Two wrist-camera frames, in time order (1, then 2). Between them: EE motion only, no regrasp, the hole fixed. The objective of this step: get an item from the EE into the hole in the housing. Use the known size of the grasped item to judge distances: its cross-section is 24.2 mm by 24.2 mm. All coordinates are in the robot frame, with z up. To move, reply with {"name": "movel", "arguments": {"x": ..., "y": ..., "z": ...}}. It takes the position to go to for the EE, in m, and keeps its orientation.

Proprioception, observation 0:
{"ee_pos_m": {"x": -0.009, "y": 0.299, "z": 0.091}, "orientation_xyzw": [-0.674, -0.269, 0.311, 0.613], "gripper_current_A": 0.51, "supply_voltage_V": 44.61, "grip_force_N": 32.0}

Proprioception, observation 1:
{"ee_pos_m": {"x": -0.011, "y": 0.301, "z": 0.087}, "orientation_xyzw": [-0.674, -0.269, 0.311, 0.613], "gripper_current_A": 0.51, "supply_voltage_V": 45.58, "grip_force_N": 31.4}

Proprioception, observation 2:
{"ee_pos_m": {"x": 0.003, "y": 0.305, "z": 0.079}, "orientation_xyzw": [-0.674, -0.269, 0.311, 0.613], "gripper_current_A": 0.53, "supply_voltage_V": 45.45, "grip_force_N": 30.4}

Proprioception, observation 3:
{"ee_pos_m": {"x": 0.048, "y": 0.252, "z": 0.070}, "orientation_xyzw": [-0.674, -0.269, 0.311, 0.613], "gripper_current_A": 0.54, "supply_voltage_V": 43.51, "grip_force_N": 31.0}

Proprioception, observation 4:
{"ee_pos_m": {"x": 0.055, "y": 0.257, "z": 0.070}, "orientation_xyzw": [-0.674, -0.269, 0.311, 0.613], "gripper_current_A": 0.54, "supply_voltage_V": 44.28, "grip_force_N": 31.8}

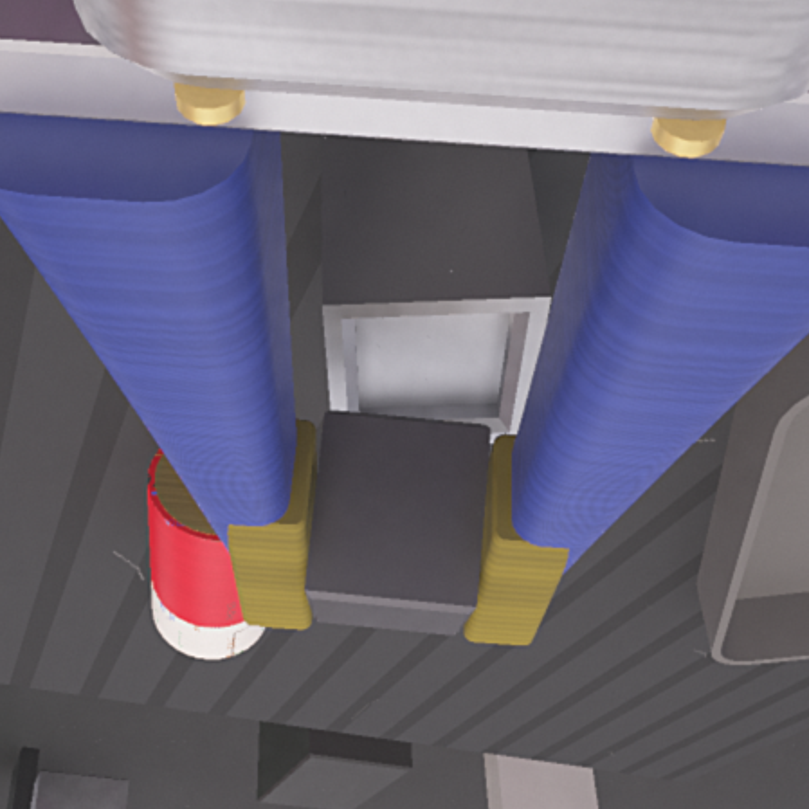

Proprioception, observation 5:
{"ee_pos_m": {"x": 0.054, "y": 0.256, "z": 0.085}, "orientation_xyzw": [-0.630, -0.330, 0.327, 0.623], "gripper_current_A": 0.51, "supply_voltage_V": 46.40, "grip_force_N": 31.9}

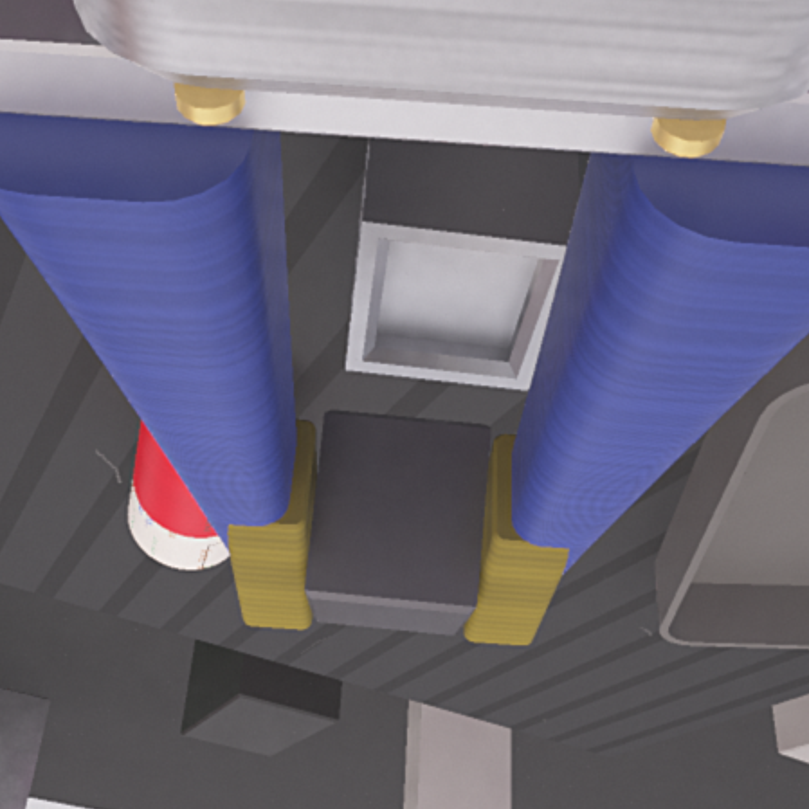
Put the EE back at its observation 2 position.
{"name": "movel", "arguments": {"x": 0.003, "y": 0.305, "z": 0.079}}

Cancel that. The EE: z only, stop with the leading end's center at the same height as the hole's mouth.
{"name": "movel", "arguments": {"x": 0.054, "y": 0.256, "z": 0.057}}

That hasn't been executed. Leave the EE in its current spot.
{"name": "movel", "arguments": {"x": 0.054, "y": 0.256, "z": 0.085}}
